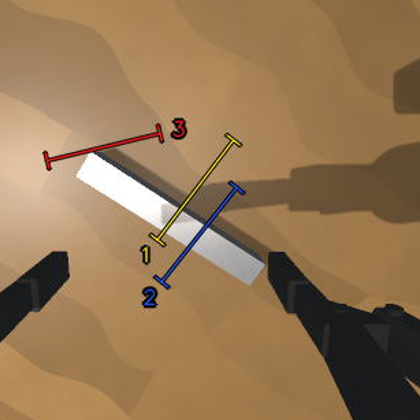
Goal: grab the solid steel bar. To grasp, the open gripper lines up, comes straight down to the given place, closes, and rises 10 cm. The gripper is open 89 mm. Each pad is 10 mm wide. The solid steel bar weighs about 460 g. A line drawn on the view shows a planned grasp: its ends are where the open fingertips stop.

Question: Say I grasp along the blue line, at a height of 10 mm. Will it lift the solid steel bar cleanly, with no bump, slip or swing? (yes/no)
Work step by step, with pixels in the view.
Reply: Open fingertips: (161, 282) and (236, 187)
Way in: clear.
The fingers overlap it by 12 mm from their tips.
Width at the pads: 19 mm
Once gripped, the pads press on it head-on.
Weight: about 460 g
Center of mass: (173, 217), 22 mm horizontally from the middle of where it's gripped
The pads can hold that.
Answer: yes
